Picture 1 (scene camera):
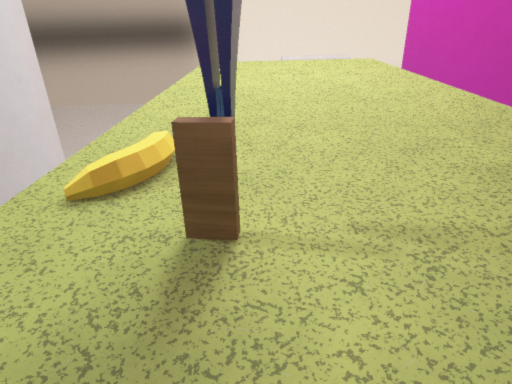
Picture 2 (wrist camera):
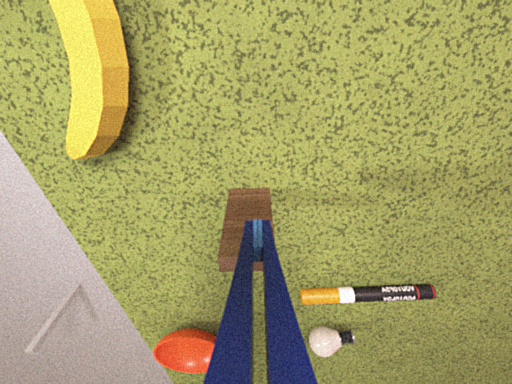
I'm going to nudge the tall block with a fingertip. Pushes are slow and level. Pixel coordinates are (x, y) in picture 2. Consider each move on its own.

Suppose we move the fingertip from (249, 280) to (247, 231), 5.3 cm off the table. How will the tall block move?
It starts to tip over.

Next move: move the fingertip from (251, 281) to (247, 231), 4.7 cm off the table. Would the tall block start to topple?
Yes.
